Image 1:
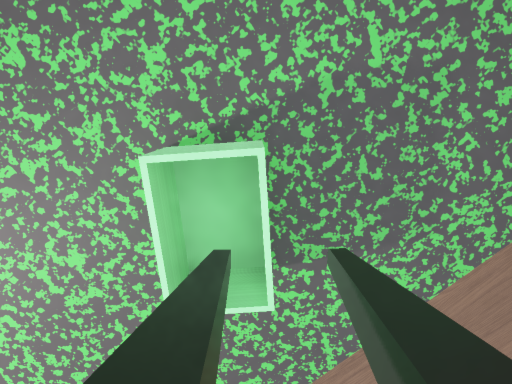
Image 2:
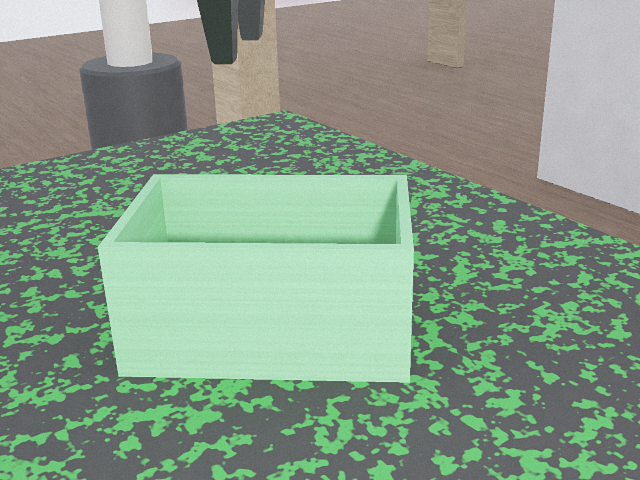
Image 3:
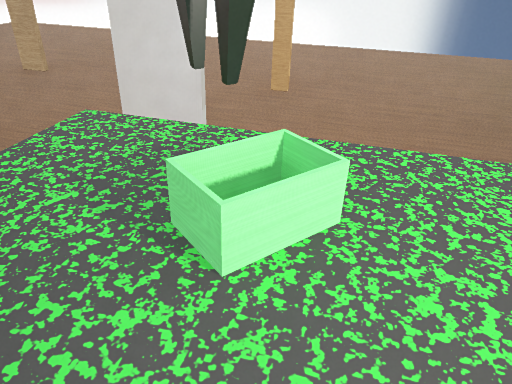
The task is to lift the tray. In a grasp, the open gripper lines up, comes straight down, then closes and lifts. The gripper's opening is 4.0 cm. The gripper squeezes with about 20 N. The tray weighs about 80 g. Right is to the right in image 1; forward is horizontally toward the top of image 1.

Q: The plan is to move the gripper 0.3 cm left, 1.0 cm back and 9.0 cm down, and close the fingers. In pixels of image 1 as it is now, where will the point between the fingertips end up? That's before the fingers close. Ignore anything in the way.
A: (263, 210)

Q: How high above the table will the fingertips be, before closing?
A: 1.4 cm

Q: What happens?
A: It's held firmly, and lifts cleanly.

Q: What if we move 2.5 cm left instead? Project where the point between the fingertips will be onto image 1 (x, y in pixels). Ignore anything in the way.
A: (219, 256)

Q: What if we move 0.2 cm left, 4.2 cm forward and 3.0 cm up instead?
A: (283, 166)

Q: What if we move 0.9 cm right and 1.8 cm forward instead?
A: (303, 214)

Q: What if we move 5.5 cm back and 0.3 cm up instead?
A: (277, 369)
